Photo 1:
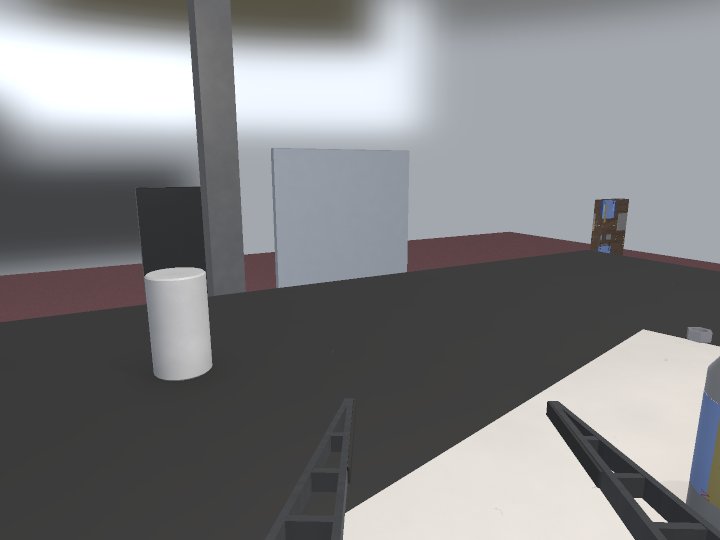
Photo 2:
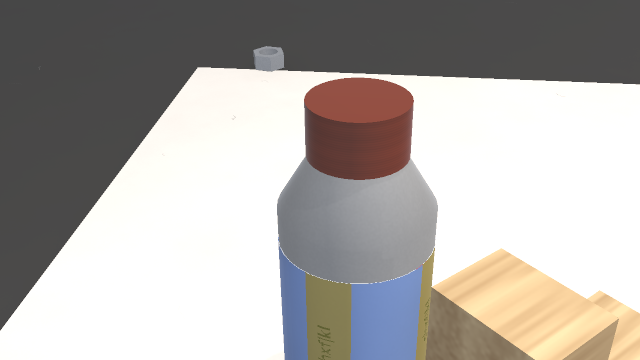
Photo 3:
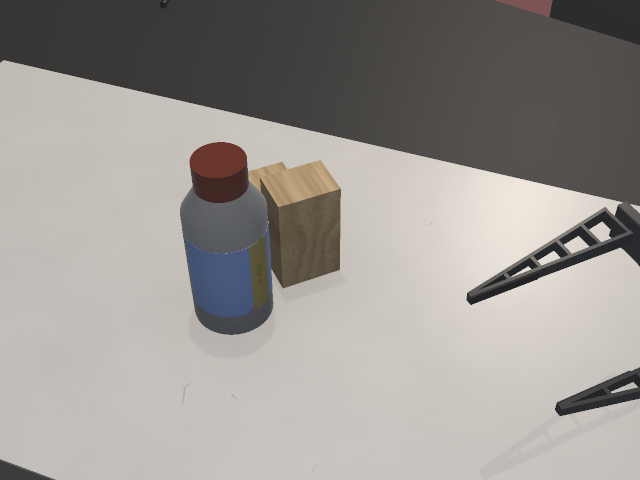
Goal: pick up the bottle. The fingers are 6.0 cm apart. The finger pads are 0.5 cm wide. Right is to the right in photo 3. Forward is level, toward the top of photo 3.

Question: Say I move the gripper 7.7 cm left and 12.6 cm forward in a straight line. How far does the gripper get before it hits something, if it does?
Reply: All the way
